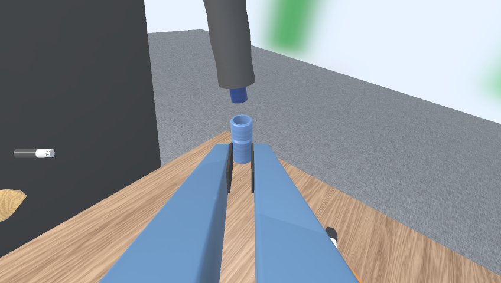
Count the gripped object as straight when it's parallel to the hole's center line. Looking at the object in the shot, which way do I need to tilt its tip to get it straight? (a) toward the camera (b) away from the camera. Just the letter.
b
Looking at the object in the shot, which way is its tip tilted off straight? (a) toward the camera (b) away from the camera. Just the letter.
a
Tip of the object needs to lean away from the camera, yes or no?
Yes
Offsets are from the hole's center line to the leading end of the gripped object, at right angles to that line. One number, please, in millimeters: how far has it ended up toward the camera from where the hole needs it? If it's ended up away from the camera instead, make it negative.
+4 mm
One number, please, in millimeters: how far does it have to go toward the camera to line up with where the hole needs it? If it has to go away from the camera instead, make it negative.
-4 mm
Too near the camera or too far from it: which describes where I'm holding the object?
Too near the camera.
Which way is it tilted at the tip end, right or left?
right
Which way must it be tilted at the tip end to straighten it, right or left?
left
